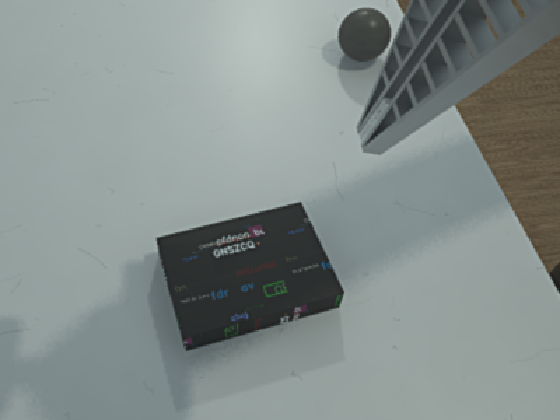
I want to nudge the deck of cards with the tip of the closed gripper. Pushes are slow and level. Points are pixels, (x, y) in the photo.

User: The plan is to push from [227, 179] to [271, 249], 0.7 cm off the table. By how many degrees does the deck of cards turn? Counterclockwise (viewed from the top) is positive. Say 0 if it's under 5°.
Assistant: -27
